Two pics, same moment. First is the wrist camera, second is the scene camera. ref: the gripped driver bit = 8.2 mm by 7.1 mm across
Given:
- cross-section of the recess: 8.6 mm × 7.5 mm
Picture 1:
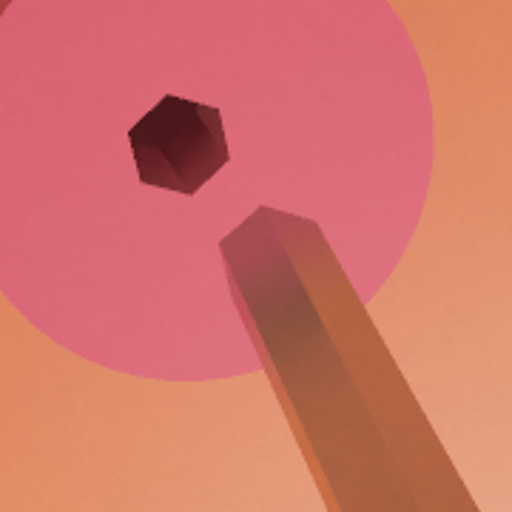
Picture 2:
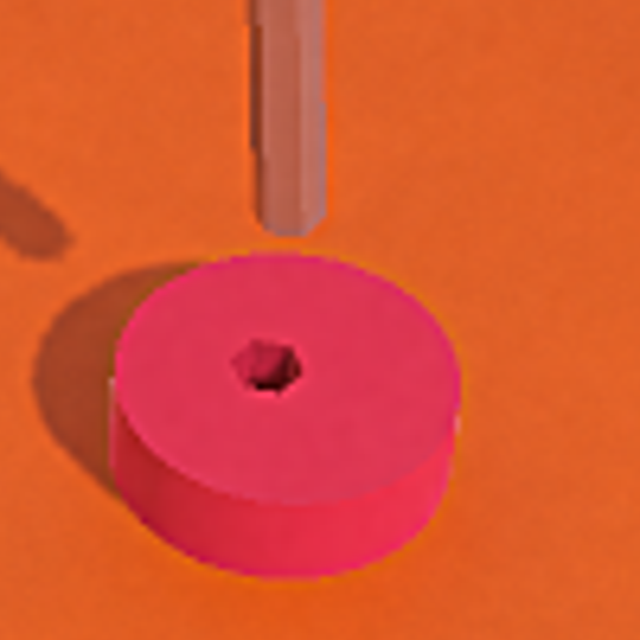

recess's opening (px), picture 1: (179, 145)
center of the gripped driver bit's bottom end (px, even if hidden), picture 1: (271, 255)
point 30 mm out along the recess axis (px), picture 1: (293, 308)
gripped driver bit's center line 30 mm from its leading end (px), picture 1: (371, 453)
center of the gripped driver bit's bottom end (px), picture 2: (289, 217)
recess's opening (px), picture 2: (267, 366)
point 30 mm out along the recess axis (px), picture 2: (288, 168)
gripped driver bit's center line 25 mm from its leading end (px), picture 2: (286, 44)
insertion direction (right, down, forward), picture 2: [-0.12, 0.83, 0.55]
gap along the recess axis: 22.4 mm
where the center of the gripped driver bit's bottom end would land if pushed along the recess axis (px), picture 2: (273, 362)
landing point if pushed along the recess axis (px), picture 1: (189, 139)
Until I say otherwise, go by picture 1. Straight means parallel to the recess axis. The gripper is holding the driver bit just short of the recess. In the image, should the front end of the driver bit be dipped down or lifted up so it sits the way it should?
up
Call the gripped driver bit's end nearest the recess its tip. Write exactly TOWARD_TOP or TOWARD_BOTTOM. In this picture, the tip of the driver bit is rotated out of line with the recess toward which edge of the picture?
TOWARD_BOTTOM
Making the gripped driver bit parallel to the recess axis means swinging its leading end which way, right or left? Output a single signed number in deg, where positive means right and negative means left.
-5
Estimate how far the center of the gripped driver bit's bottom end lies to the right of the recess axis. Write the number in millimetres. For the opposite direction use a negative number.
0.8
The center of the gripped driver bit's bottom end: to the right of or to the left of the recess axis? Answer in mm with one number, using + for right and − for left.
0.8
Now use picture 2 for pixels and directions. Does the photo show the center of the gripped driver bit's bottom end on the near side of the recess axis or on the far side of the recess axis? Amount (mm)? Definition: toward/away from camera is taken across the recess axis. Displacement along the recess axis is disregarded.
far side, 0.6 mm
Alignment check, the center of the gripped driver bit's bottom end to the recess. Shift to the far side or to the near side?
near side
